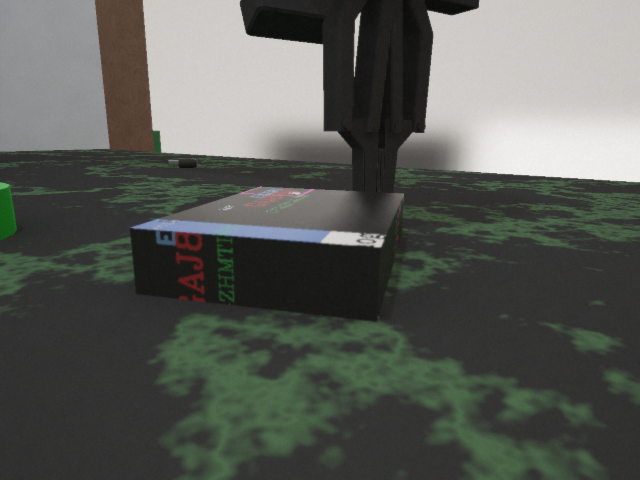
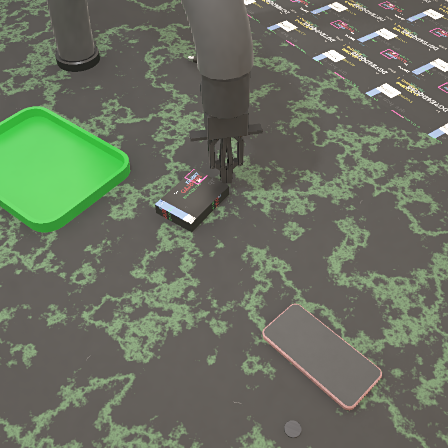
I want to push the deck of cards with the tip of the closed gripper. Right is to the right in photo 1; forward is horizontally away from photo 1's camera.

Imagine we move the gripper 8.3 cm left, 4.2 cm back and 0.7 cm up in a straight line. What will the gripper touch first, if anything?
The deck of cards
